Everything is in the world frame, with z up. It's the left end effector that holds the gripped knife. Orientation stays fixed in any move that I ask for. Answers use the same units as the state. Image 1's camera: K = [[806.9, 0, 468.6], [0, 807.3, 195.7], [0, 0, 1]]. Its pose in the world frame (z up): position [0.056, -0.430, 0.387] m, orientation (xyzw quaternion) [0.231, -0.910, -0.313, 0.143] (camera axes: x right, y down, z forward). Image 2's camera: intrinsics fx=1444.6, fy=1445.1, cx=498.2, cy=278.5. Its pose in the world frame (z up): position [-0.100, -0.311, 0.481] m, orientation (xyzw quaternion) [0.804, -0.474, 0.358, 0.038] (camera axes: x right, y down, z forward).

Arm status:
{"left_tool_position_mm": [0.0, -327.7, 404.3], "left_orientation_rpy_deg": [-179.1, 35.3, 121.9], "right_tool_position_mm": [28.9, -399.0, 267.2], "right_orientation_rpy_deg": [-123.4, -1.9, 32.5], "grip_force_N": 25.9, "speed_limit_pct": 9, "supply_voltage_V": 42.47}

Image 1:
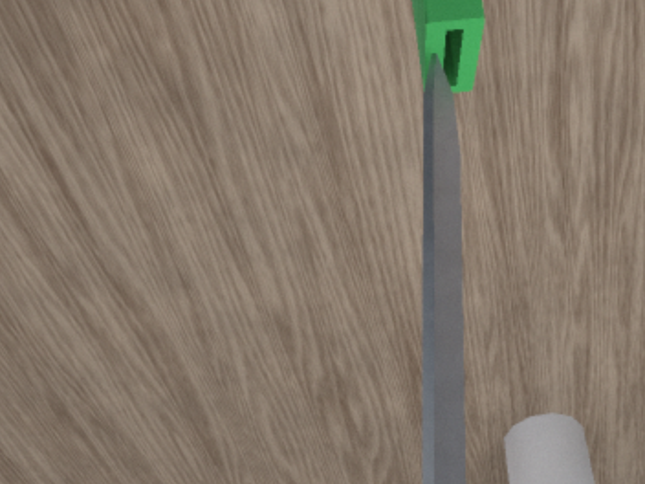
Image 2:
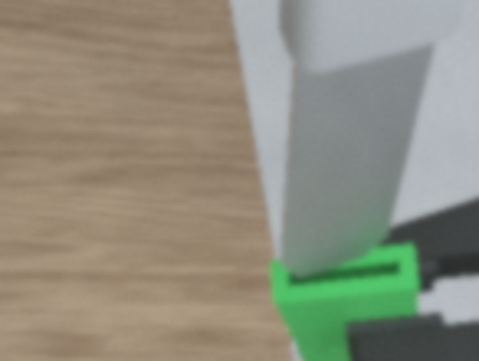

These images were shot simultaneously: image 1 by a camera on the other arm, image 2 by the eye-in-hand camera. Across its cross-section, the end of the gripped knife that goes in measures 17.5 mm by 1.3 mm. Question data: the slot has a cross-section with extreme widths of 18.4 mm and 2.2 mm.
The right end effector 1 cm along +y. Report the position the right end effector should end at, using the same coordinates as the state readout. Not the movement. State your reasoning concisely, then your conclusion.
Now at [28.9, -399.0, 267.2]
Move by [0.0, 10.0, 0.0]
x: 28.9 + 0.0 = 28.9
y: -399.0 + 10.0 = -389.0
z: 267.2 + 0.0 = 267.2
So: [28.9, -389.0, 267.2]

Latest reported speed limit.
9%
